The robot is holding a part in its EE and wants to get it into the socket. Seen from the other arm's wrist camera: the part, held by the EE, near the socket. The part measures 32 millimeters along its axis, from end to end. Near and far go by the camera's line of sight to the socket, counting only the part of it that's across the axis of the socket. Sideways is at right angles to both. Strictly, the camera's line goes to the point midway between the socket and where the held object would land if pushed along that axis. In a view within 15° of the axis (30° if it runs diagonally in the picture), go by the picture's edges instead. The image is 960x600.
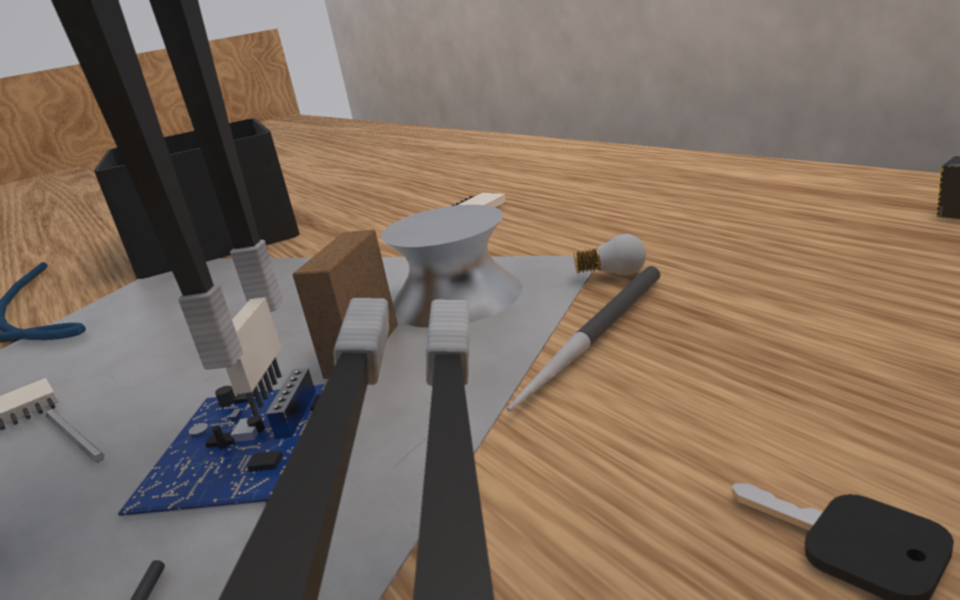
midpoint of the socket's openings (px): (288, 389)
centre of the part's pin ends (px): (268, 394)
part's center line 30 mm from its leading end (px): (243, 321)
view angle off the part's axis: 63.5°
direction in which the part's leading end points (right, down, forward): [0.17, 0.90, 0.40]
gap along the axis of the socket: 7.1 mm
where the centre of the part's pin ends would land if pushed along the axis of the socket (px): (273, 411)
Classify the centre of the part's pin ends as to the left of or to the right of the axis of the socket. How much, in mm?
left, 7.5 mm
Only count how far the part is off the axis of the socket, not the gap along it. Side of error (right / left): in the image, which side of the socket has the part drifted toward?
Left
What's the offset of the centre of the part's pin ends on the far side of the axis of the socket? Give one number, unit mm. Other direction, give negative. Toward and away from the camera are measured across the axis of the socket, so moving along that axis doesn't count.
-13.1
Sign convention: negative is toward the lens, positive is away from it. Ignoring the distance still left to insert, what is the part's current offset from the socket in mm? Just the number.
-13.1
